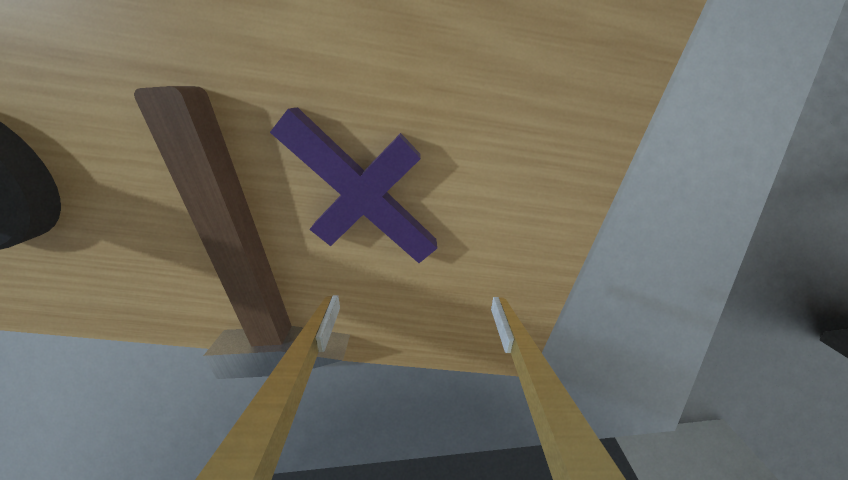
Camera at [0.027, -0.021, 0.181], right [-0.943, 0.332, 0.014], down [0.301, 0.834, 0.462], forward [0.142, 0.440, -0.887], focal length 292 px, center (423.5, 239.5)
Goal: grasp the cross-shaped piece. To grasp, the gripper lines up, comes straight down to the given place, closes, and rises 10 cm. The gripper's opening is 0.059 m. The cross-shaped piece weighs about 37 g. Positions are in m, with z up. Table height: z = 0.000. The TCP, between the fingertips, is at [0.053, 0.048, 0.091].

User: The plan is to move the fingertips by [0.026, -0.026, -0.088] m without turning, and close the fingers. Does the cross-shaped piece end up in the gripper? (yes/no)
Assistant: yes
